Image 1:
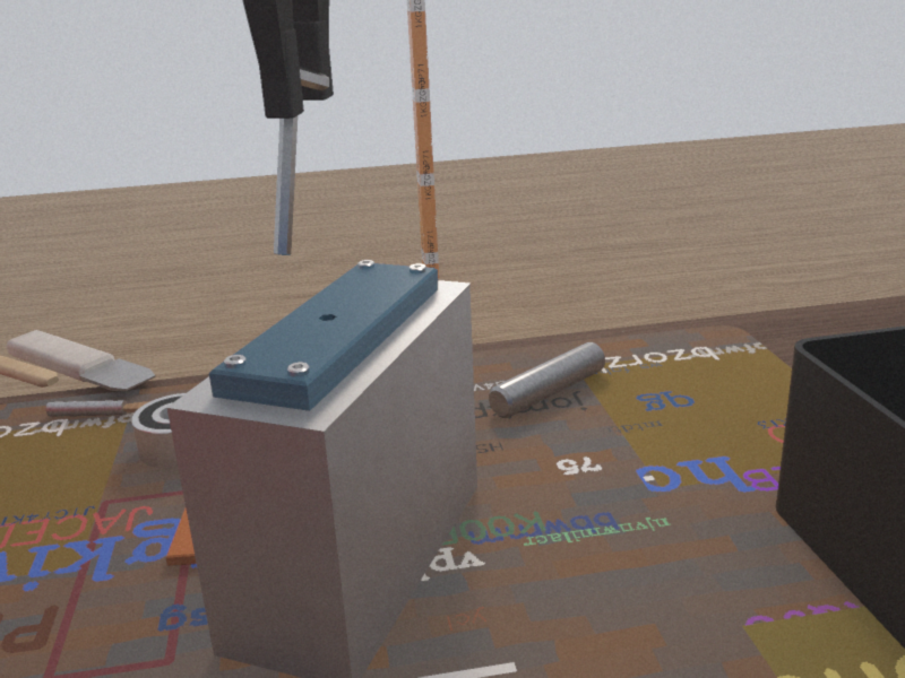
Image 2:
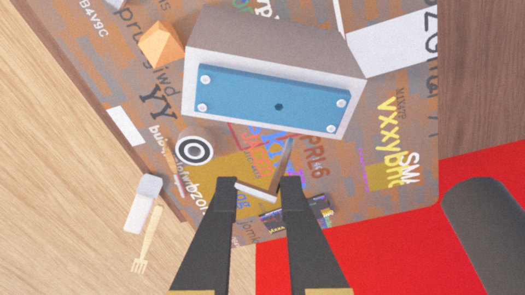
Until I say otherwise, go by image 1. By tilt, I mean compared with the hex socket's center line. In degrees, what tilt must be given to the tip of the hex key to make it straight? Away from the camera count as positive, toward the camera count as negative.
+13°

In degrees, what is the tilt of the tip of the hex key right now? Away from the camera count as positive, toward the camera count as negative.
-13°

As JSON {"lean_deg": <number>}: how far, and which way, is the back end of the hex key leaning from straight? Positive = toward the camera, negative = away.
{"lean_deg": -13}

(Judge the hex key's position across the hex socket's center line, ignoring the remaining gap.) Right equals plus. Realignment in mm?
11.6 mm

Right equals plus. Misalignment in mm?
-11.6 mm

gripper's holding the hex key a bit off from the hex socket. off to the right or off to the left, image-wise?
to the left

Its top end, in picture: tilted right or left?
right

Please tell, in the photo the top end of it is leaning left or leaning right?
right

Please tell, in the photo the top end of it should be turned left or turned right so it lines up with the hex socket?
left

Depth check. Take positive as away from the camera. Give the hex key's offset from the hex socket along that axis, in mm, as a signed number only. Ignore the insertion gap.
-2.8

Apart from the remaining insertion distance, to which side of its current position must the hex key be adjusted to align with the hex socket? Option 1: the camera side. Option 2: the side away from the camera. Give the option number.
2
